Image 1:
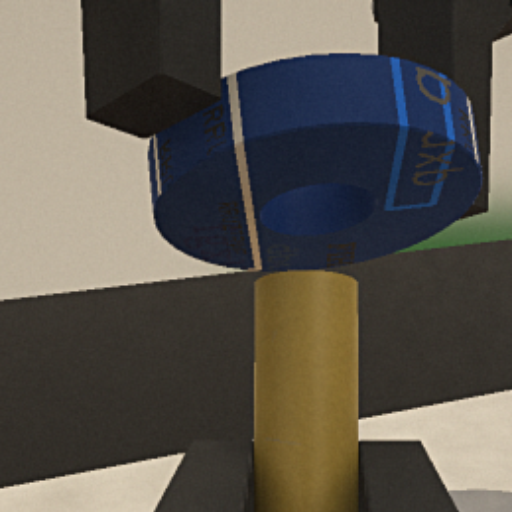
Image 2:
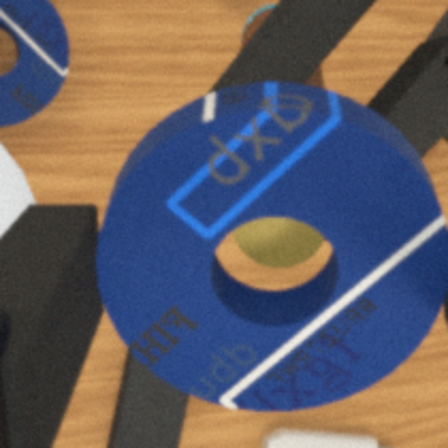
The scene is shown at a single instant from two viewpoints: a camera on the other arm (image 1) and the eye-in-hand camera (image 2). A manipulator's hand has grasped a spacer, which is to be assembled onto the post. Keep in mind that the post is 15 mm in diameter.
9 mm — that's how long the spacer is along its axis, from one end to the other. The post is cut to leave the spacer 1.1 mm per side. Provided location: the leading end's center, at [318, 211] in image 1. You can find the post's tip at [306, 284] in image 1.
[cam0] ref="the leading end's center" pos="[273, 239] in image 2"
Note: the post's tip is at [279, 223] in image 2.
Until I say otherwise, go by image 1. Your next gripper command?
Tilt the spacer's back end 6 degrees right and 5 degrees toward the camera, pivoting on its leading end. Move the spacer 1.8 mm left. Then push it straight on.
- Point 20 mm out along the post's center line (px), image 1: [306, 150]
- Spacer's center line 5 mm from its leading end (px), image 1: [314, 178]
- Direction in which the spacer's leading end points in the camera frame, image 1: [0.11, 0.98, -0.14]
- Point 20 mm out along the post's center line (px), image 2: [279, 276]
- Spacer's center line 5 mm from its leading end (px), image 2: [274, 257]
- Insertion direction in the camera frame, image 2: [-0.01, -0.36, 0.93]
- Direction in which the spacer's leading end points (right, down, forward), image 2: [-0.03, -0.49, 0.87]
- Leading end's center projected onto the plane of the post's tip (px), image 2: [274, 213]
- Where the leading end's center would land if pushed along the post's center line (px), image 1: [318, 283]

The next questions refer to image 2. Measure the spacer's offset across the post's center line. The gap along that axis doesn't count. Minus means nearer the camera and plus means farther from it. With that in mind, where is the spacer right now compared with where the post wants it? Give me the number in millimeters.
-1.6 mm

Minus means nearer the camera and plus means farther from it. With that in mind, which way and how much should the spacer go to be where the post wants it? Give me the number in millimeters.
+1.6 mm

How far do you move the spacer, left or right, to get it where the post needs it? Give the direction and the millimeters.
0.9 mm right

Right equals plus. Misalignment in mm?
-0.9 mm
